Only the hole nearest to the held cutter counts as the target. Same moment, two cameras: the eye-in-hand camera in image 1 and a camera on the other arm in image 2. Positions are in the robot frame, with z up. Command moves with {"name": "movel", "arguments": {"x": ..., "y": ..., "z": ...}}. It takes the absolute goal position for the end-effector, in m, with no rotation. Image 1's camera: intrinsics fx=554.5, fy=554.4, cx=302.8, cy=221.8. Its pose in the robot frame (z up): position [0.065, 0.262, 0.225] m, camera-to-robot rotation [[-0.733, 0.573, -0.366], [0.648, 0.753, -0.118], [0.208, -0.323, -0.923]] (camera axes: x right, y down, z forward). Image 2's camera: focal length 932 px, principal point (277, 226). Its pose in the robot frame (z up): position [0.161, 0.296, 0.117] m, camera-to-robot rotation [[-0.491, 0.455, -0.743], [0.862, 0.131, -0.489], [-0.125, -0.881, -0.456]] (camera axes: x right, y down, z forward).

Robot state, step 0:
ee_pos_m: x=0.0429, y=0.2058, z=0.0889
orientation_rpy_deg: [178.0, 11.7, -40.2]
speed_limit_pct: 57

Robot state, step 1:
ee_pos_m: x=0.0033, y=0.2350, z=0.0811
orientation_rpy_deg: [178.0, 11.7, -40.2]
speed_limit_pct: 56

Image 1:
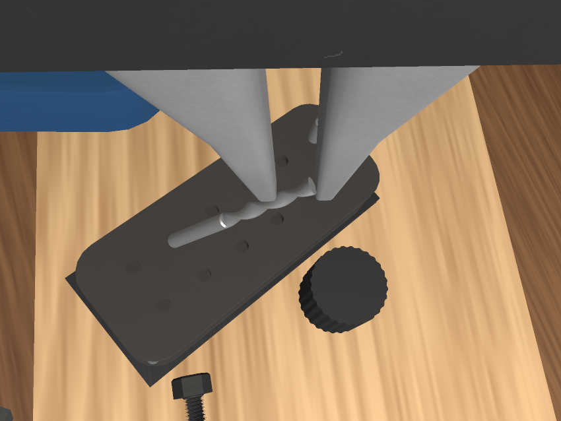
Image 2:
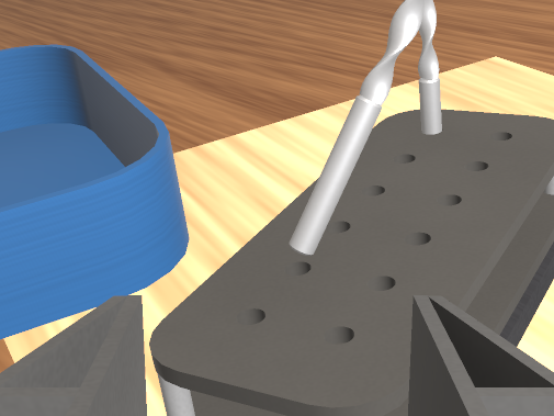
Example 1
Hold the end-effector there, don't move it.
{"name": "movel", "arguments": {"x": 0.0033, "y": 0.2350, "z": 0.0811}}
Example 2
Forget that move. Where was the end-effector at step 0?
x=0.0429, y=0.2058, z=0.0889
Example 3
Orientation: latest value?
[178.0, 11.7, -40.2]
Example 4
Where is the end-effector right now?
x=0.0033, y=0.2350, z=0.0811
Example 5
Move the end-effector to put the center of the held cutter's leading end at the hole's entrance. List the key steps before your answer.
Now at x=0.0033, y=0.2350, z=0.0811
Move by x=-0.0018, y=-0.0023, z=-0.0054
x: 0.0033 - 0.0018 = 0.0015
y: 0.2350 - 0.0023 = 0.2327
z: 0.0811 - 0.0054 = 0.0757
Final answer: {"name": "movel", "arguments": {"x": 0.0015, "y": 0.2327, "z": 0.0757}}
